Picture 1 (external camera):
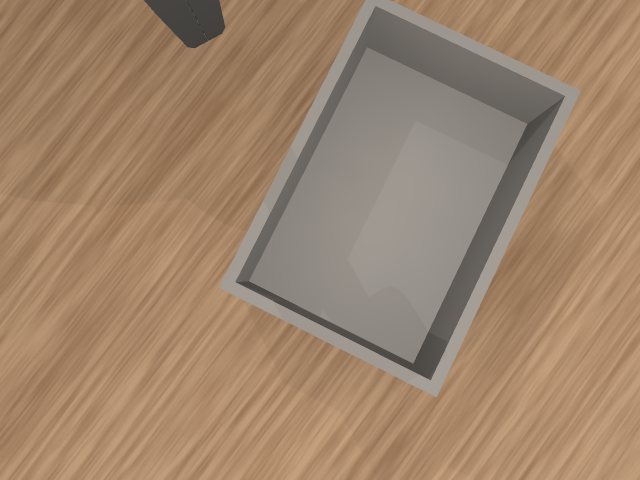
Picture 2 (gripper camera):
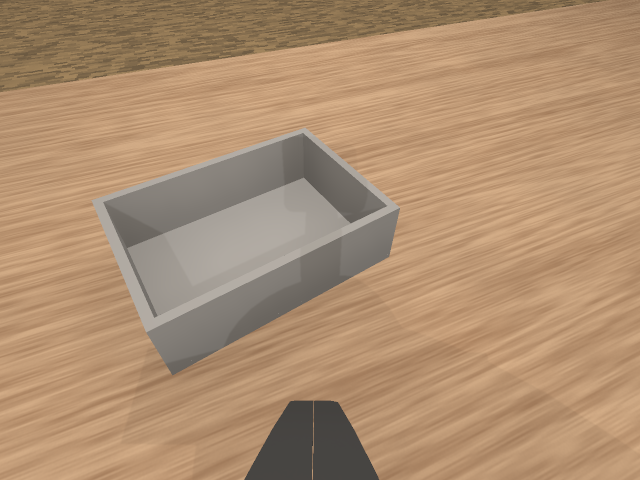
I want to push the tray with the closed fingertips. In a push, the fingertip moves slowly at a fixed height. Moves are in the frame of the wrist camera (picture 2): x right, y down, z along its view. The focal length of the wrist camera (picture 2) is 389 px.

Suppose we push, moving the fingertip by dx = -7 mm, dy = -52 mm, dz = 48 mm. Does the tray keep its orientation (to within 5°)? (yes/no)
no

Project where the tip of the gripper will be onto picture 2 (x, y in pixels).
(299, 243)

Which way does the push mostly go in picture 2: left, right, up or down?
up

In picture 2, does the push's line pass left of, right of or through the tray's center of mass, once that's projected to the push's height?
Right of it

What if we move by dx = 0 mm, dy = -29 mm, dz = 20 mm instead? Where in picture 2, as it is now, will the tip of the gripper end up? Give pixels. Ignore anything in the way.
(314, 305)

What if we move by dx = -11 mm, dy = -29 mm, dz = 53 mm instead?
(292, 294)

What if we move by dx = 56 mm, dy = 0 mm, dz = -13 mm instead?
(505, 425)

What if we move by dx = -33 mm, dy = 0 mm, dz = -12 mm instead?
(199, 422)

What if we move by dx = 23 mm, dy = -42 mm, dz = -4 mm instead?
(387, 278)

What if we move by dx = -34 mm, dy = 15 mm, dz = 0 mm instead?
(209, 452)
